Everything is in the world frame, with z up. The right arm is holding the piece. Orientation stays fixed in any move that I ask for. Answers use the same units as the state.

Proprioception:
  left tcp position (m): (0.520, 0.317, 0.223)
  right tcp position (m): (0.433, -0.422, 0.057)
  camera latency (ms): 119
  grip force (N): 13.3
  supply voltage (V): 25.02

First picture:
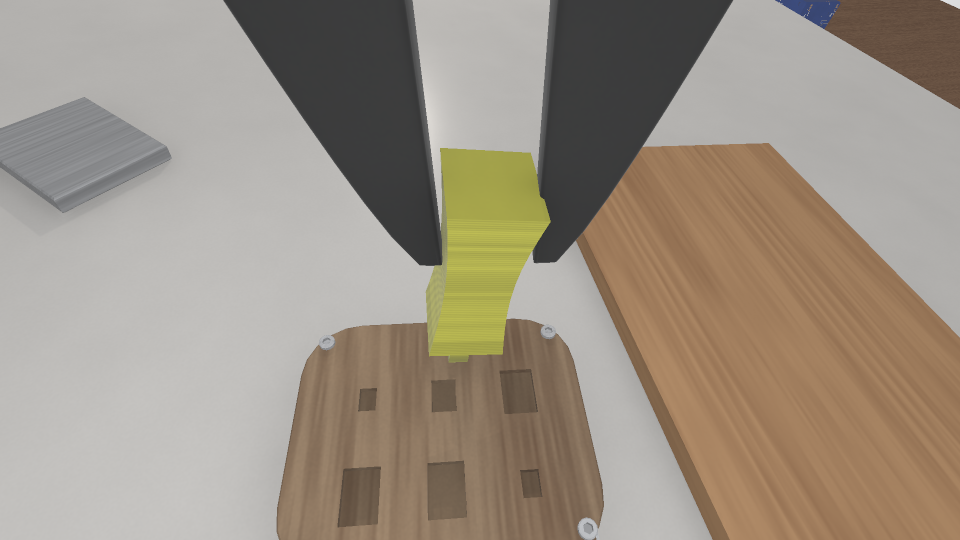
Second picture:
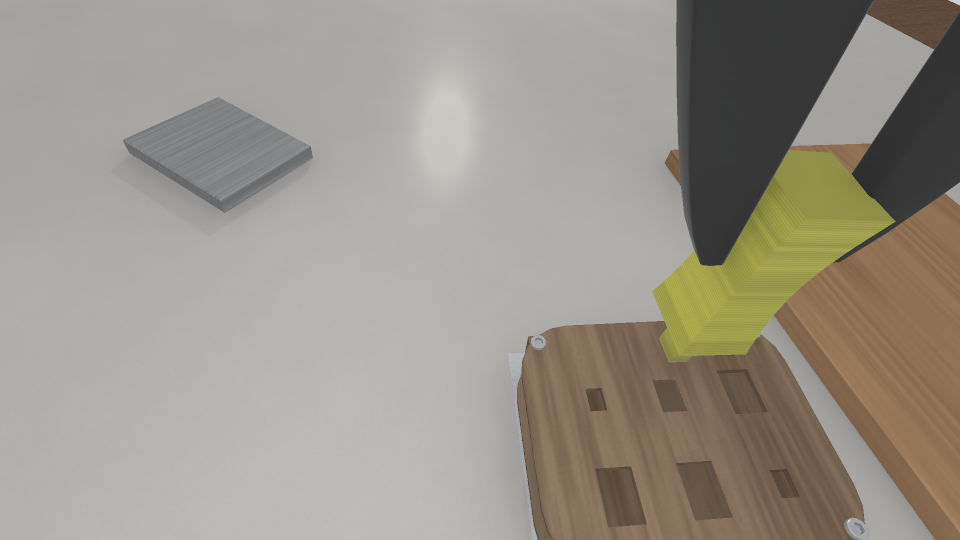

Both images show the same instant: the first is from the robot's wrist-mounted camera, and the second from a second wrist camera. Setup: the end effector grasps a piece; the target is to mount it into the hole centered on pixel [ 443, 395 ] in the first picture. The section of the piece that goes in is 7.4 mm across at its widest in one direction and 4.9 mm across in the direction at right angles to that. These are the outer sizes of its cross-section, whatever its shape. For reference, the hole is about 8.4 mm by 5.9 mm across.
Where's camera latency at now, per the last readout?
119 ms
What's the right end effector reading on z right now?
0.057
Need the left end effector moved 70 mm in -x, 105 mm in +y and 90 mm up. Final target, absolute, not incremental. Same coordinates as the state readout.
(0.450, 0.422, 0.313)
